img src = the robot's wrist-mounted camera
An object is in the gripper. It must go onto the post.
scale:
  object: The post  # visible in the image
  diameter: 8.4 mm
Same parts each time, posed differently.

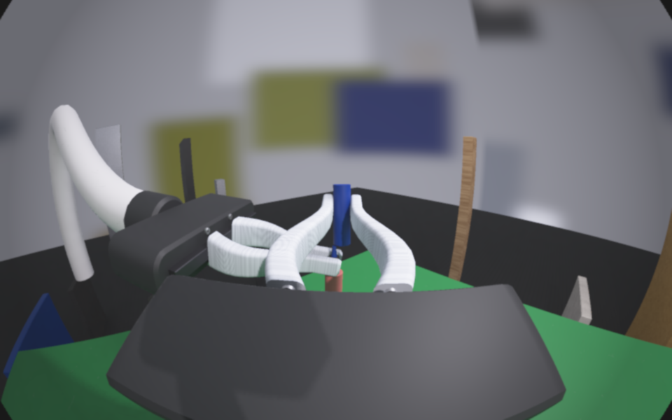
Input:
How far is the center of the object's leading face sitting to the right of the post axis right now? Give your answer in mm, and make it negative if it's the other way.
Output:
5.1
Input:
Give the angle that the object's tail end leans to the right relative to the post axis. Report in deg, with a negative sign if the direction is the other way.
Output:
-2
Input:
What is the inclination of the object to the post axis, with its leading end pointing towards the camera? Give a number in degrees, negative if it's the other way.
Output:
5
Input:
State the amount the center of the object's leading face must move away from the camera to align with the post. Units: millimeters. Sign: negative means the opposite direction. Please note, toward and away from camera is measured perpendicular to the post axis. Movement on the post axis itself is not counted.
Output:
-2.6

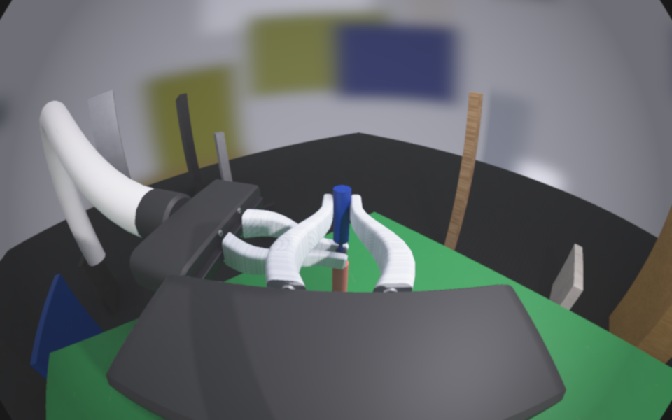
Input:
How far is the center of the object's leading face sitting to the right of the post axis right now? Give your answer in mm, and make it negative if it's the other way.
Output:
0.0
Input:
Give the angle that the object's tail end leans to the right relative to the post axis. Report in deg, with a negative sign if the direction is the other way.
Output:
0
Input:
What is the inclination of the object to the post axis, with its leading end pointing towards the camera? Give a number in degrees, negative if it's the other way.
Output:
0
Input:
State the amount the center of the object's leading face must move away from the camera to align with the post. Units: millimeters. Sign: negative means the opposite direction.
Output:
0.0

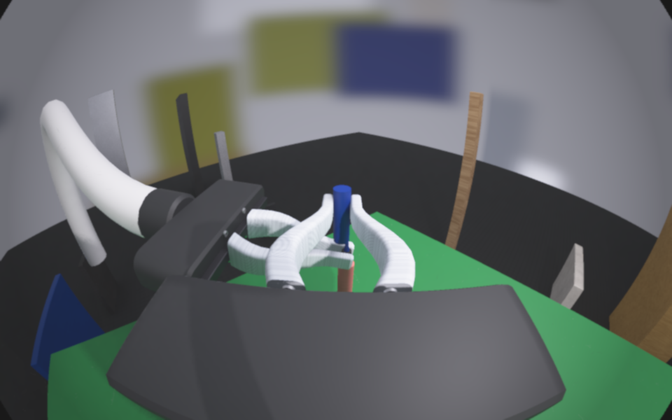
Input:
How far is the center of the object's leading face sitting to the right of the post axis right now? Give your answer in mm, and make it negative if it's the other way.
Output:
-4.2
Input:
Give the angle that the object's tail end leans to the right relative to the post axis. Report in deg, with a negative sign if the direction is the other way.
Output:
-1
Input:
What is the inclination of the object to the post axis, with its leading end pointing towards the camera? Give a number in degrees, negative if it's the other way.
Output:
0

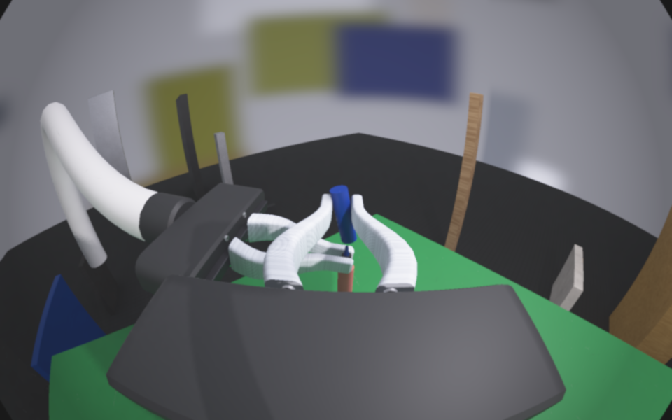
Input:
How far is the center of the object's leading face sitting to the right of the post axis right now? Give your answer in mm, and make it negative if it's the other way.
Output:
1.3
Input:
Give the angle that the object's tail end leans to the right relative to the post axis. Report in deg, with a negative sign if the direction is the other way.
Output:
-12
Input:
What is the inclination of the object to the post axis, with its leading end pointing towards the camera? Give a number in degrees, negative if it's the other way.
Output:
-2
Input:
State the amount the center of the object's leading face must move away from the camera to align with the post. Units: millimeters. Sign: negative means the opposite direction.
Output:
-1.3

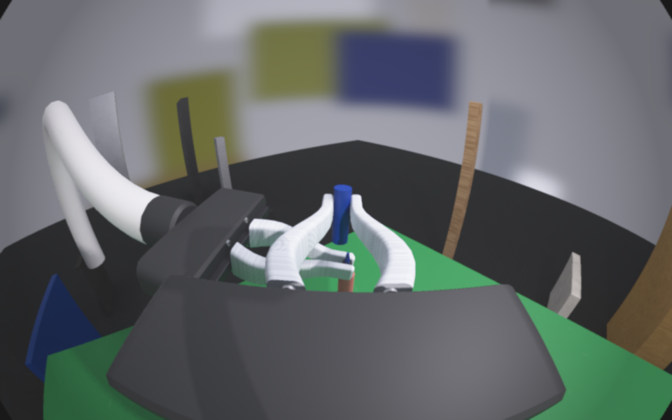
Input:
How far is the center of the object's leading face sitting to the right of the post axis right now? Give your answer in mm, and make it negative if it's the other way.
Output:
-6.6
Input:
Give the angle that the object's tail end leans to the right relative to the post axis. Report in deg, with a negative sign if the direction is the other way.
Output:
1
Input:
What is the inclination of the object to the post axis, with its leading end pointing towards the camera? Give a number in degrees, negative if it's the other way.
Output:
2

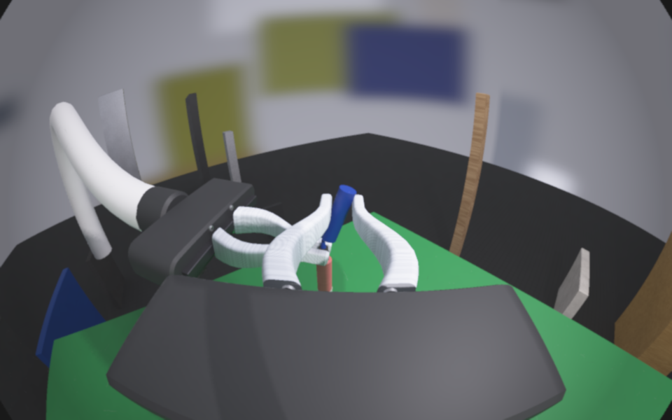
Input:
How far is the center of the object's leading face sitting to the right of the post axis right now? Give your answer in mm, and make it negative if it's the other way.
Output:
3.9
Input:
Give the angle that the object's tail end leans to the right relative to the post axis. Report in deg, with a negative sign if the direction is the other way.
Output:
19
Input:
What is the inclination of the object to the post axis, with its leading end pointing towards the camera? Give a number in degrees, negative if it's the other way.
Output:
-1
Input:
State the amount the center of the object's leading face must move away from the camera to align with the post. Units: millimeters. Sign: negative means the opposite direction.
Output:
6.6

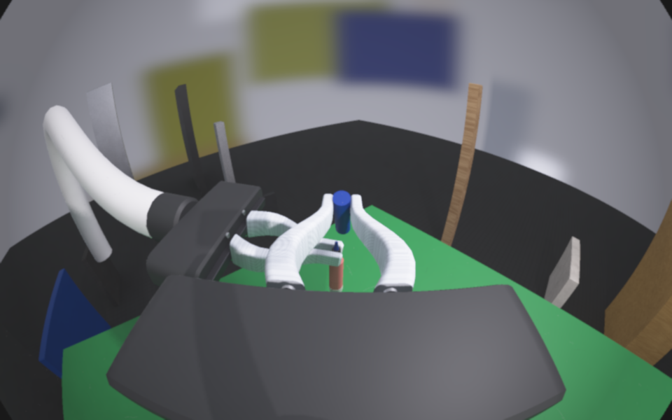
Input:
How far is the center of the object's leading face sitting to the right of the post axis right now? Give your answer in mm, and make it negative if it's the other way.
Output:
4.9
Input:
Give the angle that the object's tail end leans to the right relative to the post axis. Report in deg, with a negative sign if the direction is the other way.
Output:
-3
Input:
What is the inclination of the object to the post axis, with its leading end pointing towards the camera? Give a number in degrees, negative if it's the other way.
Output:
-26
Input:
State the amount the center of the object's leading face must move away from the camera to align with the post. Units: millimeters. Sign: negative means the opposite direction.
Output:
0.1

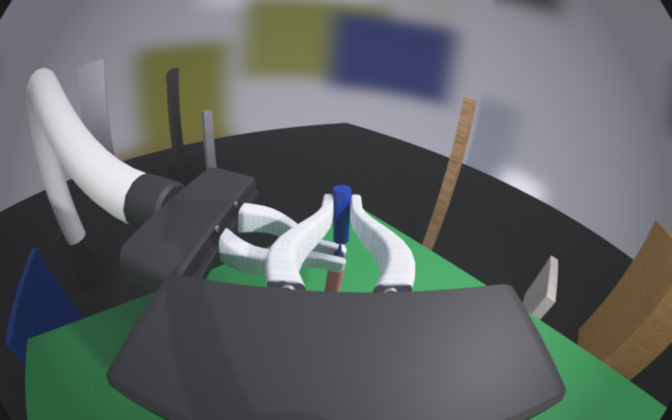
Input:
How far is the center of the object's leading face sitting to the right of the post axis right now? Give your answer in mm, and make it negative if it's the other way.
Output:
-0.3
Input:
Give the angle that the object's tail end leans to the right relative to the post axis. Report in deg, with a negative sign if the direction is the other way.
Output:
-7
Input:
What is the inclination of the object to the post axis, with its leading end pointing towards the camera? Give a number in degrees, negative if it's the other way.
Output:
2
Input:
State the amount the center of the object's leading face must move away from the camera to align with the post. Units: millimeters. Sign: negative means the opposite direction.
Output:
-2.0
